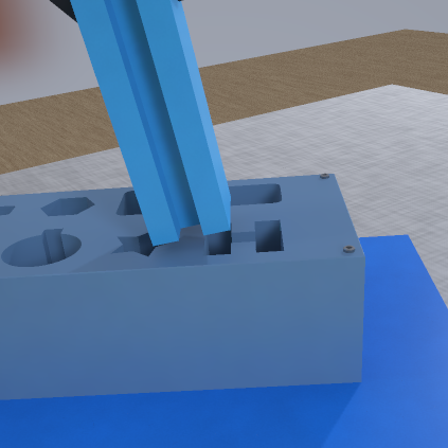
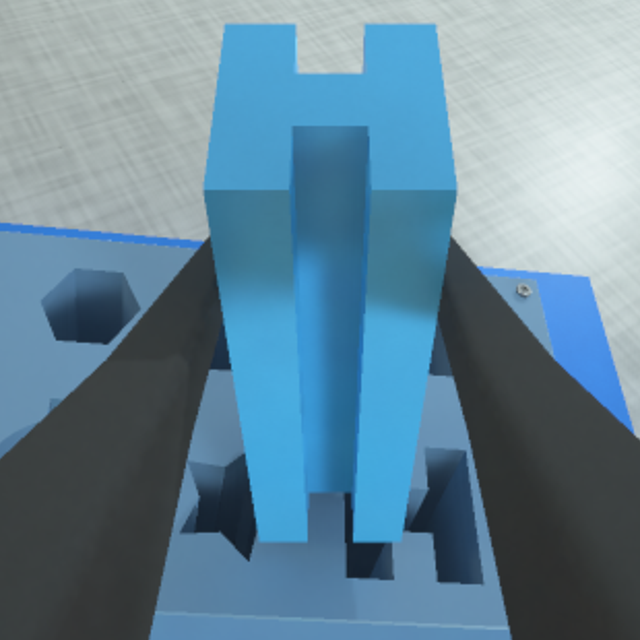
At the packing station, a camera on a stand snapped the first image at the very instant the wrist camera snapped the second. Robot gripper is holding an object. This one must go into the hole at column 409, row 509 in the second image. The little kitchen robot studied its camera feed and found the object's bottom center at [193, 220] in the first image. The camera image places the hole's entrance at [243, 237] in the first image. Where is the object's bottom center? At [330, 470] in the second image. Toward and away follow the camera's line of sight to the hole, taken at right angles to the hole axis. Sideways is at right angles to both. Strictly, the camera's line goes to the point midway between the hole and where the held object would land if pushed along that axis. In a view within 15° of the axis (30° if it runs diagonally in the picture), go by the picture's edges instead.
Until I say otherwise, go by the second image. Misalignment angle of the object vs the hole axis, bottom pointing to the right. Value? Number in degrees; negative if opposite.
7
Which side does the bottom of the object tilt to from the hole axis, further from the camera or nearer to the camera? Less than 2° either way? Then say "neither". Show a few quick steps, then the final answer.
Bottom at [330, 470]
50 mm back along its center line: [330, 369]
If it were straight, that would be at [368, 354]
The difference has a component of 28.1 px nearer to the camera
At about 4.25 px/mm, that's 28.1 / 4.25 = 6.6 mm
Its top leans asin(6.6 / 50) = 8° that way, so its bottom points further from the camera
=> further
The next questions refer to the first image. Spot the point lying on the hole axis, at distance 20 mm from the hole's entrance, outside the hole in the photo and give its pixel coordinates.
[240, 191]
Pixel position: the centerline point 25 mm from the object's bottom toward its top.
[177, 165]
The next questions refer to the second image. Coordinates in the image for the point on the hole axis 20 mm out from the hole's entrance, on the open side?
[428, 470]
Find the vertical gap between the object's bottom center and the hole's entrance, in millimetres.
6.9
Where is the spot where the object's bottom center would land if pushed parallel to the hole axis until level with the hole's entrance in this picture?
[325, 483]
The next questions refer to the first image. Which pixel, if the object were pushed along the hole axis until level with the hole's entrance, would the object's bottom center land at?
[194, 235]
